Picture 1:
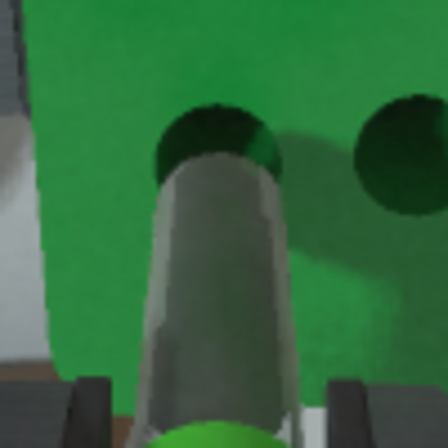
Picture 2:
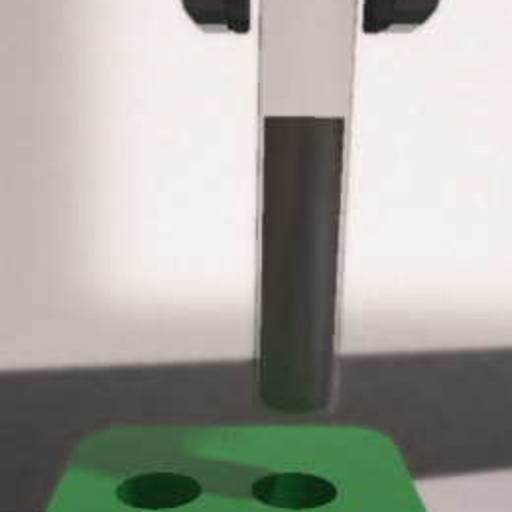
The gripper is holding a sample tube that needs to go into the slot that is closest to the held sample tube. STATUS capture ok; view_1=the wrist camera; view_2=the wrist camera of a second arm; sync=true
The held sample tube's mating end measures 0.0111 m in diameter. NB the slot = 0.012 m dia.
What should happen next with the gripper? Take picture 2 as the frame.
It's lined up and straight, so guide it straight in.
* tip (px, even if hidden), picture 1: (220,209)
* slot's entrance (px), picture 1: (217,165)
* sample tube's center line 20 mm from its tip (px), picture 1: (219,303)
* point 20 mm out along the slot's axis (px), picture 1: (218,245)
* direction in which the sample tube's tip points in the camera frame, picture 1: [0.00, -0.25, 0.97]
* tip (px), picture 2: (294,408)
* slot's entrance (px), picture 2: (293,490)
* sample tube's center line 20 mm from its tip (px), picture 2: (299,256)
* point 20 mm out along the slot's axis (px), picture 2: (297,349)
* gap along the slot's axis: 12.0 mm
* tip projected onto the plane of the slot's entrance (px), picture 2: (292,490)
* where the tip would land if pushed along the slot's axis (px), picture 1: (219,164)
